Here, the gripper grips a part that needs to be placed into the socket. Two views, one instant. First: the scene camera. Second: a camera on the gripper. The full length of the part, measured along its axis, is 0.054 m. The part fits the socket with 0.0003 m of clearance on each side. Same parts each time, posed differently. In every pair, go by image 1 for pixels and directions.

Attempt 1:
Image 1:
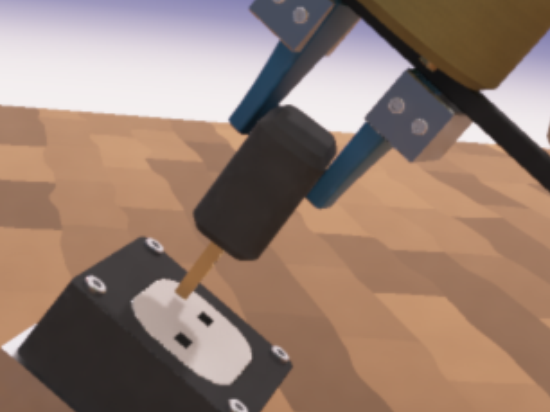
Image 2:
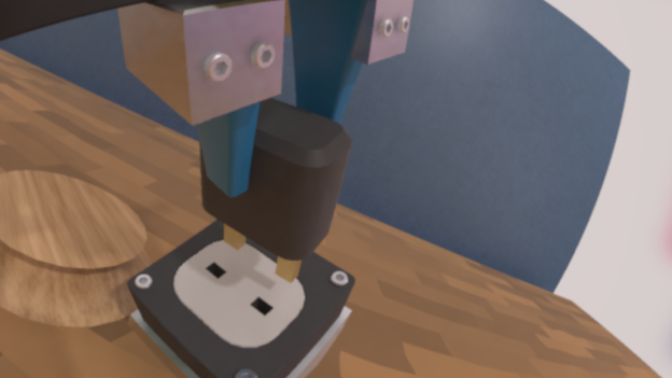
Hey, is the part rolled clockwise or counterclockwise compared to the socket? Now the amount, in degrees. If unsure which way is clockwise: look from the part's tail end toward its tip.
4 degrees counterclockwise
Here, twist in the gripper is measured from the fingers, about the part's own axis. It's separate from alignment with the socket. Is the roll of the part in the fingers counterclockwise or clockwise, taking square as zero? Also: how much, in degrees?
14 degrees counterclockwise
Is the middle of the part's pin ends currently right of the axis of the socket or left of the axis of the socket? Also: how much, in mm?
9.0 mm left
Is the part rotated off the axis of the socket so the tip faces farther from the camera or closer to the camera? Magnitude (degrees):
0 degrees
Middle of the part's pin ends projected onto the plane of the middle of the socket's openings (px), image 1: [171, 306]

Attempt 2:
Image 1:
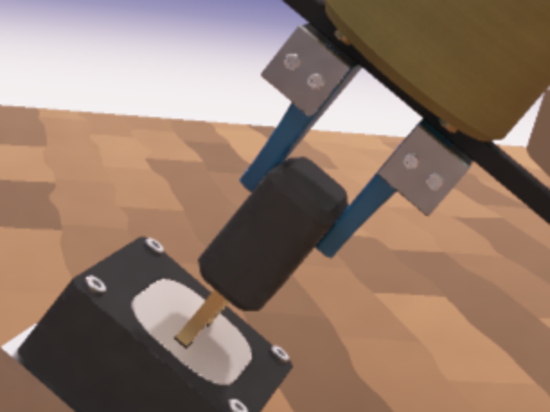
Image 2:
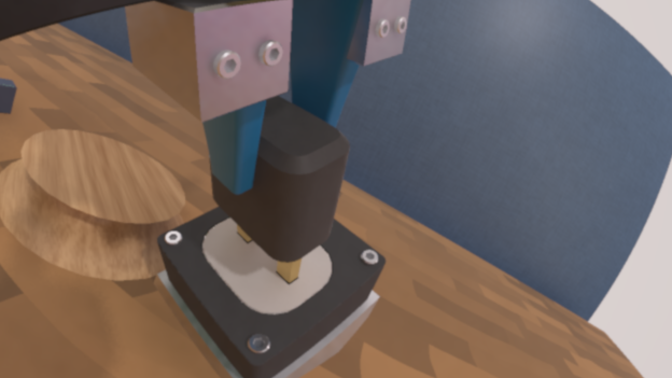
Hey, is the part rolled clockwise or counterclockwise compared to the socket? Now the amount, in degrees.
0 degrees
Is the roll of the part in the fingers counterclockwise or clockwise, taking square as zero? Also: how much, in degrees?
0 degrees
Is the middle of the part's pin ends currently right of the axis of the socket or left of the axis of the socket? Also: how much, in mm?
0.0 mm
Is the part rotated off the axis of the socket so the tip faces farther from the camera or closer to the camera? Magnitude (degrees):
0 degrees
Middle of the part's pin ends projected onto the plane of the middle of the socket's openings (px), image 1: [194, 329]

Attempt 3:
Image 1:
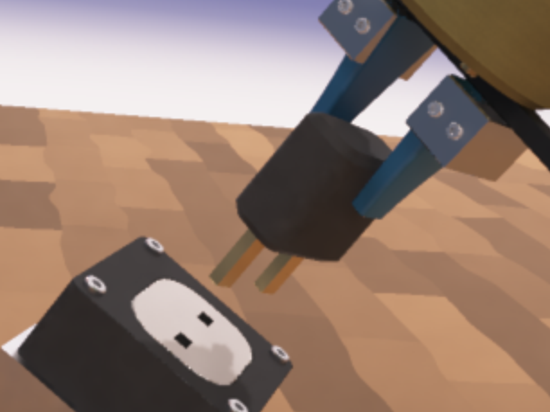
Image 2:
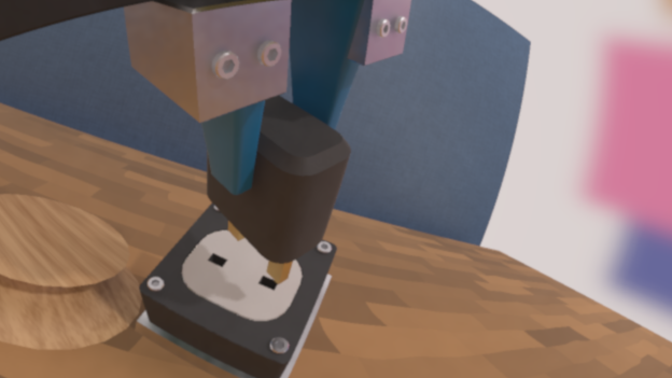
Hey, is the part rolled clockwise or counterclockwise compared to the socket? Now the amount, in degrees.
27 degrees clockwise
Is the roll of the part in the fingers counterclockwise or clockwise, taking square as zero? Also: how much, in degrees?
0 degrees
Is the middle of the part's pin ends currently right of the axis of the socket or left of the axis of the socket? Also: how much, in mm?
2.4 mm right
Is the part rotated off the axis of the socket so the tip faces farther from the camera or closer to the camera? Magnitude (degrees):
0 degrees
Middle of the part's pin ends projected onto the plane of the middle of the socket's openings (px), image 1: [205, 329]

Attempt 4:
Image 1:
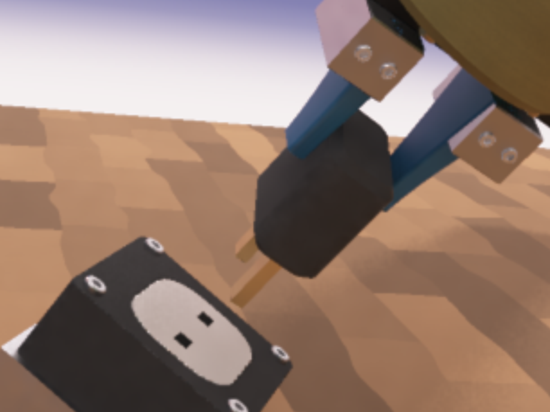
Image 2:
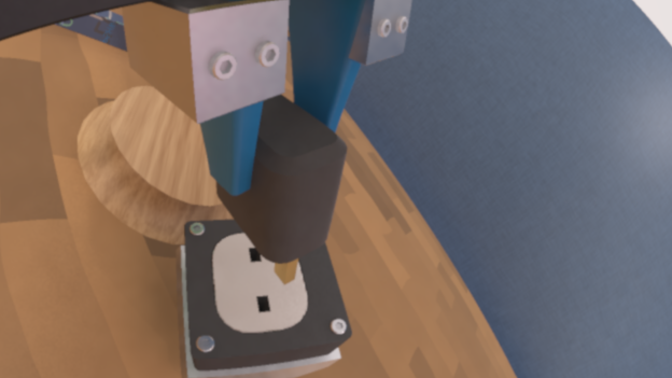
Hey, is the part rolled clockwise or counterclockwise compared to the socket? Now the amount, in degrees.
21 degrees counterclockwise
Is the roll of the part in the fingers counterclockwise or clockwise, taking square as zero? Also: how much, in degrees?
8 degrees clockwise
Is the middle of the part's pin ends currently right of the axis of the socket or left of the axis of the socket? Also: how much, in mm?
0.2 mm left
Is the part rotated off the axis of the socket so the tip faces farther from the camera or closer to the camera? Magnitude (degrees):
8 degrees farther
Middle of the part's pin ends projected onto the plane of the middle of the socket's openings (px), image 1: [194, 328]

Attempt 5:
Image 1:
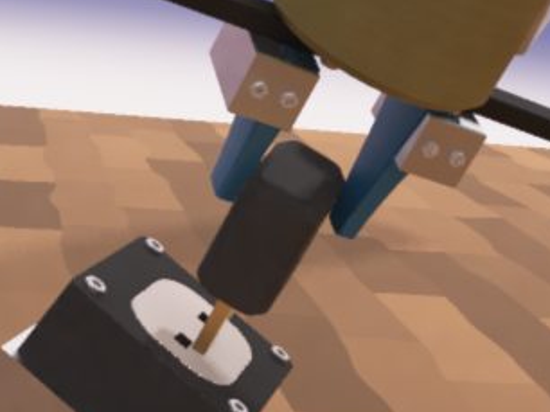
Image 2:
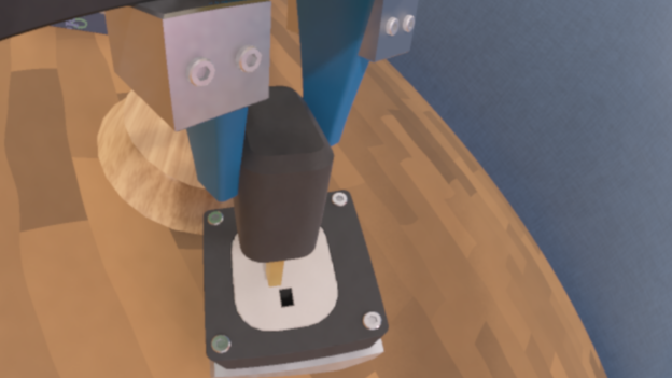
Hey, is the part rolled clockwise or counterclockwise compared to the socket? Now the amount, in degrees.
3 degrees counterclockwise
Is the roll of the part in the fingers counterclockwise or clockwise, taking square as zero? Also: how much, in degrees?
30 degrees clockwise
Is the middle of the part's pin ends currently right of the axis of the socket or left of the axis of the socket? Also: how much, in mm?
4.1 mm right
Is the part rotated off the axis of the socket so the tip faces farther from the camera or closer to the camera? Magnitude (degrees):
10 degrees farther
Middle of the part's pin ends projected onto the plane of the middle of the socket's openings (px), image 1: [202, 343]

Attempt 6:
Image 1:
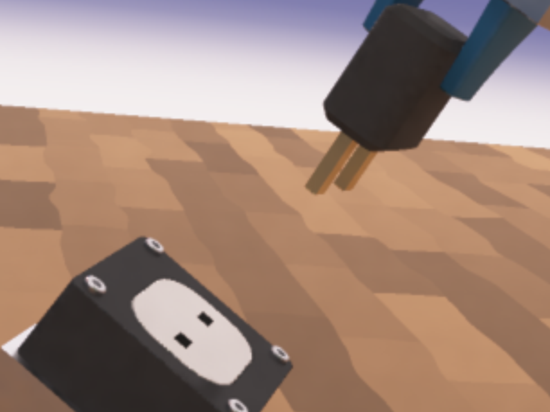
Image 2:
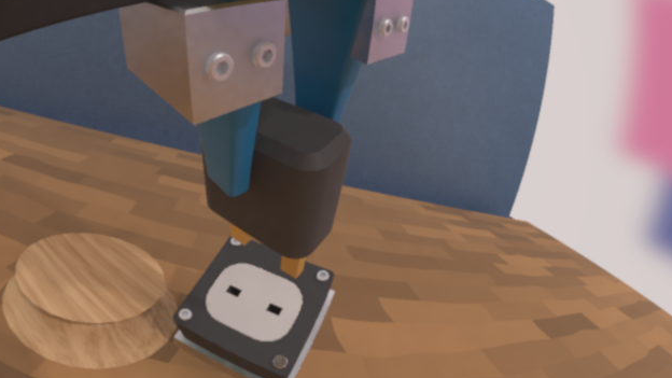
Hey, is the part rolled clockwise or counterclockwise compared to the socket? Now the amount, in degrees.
12 degrees clockwise
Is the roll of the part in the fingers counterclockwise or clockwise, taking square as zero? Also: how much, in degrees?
12 degrees counterclockwise
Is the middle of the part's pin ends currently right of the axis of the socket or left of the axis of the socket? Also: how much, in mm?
3.7 mm right
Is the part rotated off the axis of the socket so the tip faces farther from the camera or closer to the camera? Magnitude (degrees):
0 degrees
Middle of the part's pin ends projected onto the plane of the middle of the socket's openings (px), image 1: [211, 329]
